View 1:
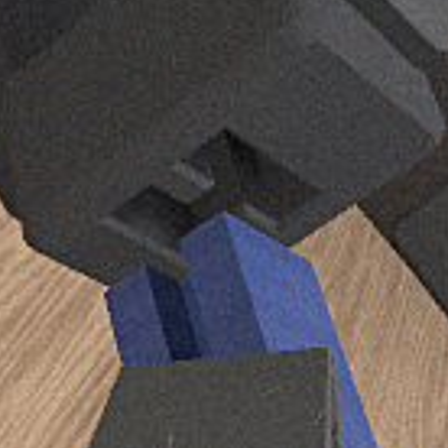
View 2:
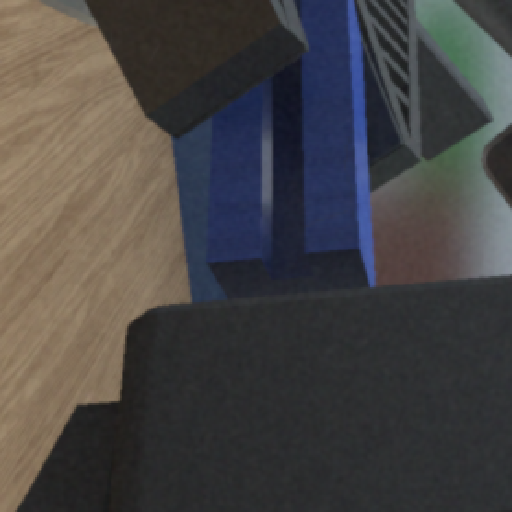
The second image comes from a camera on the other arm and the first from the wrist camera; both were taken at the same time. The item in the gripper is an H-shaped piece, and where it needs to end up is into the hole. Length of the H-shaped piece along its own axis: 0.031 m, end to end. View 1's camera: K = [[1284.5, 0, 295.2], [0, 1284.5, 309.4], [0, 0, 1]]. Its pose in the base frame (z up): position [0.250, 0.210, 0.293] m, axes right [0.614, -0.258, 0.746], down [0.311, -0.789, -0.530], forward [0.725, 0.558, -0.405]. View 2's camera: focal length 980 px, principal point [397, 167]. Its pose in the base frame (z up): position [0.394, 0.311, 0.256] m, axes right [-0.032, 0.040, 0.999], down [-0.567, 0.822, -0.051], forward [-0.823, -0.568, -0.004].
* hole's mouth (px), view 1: [216, 209]
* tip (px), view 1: [210, 277]
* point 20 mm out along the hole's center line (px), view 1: [272, 413]
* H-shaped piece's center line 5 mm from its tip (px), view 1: [225, 328]
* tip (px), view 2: [296, 286]
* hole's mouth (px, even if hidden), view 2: [323, 346]
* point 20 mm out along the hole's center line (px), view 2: [319, 147]
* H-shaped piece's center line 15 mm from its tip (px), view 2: [294, 138]
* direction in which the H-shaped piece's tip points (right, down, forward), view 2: [0.06, 0.85, -0.52]
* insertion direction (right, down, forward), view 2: [0.06, 0.82, -0.57]
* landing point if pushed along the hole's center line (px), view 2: [296, 349]
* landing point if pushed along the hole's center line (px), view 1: [195, 222]
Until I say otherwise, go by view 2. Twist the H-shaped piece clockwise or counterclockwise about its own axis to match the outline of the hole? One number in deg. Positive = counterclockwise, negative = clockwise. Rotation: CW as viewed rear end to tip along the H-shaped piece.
2
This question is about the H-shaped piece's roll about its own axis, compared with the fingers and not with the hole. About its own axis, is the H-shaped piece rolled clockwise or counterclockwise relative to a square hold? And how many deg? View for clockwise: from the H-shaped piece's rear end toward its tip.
25 degrees counterclockwise
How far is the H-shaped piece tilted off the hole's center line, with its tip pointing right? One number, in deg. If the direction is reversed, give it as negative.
0
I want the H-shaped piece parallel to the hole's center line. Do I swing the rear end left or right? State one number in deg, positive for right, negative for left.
0
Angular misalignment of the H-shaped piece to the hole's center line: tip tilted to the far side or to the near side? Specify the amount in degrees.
4 degrees to the far side
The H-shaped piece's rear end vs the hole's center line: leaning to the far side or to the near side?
near side
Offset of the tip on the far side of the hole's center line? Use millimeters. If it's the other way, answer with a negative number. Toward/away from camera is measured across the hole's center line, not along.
0.4
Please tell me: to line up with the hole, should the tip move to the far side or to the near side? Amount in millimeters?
0.4 mm to the near side
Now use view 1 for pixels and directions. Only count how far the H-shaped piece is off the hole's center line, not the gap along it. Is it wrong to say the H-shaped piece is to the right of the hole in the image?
Yes
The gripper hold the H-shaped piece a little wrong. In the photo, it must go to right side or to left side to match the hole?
Right side
